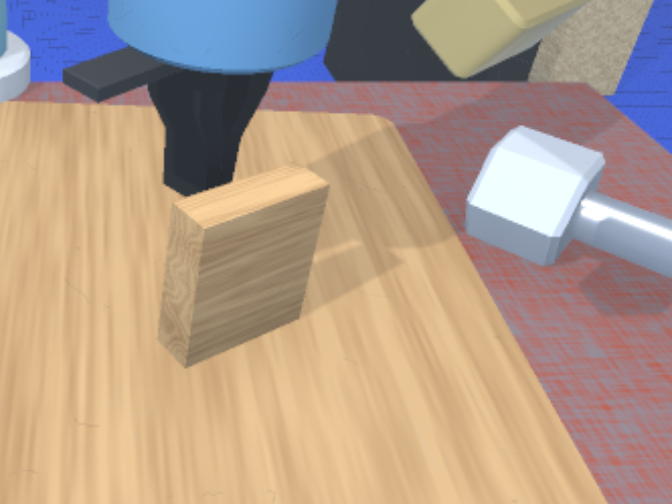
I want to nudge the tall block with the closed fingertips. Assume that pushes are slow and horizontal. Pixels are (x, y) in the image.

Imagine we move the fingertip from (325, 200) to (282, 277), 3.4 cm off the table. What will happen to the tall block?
It slides, and turns clockwise by about 20° (seen from above).
